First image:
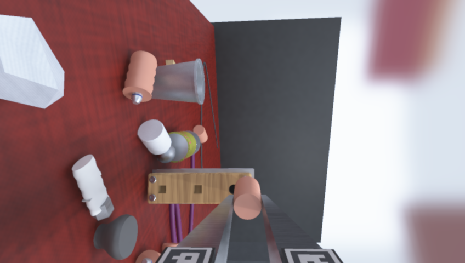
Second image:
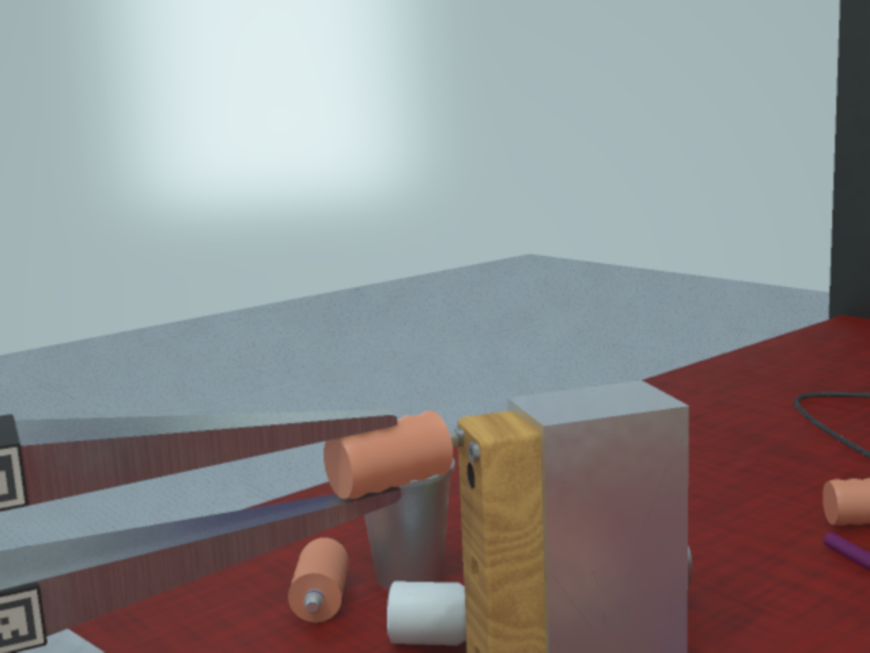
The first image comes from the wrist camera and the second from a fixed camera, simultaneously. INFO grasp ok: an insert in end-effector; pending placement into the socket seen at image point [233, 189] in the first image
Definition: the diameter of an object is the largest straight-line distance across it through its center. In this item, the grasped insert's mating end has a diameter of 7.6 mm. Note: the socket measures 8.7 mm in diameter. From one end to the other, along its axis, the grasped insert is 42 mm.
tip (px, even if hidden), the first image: (247, 185)
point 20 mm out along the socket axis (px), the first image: (232, 192)
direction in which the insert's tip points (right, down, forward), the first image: [0.05, -0.15, 0.99]
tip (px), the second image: (454, 438)
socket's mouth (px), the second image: (471, 475)
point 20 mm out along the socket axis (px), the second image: (410, 484)
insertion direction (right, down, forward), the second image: [0.96, -0.10, 0.26]
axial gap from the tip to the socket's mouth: 3.7 mm
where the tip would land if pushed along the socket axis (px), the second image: (465, 436)
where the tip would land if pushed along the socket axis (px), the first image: (247, 184)
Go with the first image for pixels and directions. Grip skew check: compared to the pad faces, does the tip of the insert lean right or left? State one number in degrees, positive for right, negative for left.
0
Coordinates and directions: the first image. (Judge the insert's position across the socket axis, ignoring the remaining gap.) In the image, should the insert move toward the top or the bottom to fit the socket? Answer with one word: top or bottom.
bottom
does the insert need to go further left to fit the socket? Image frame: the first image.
yes
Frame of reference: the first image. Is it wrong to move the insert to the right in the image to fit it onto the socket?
Yes
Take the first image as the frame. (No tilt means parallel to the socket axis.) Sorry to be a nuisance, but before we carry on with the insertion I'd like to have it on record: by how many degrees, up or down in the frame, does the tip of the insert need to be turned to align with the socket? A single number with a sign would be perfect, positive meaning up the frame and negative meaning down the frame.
-16°
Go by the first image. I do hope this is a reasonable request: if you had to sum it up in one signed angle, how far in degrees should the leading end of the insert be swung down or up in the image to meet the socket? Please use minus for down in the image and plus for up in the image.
-16°
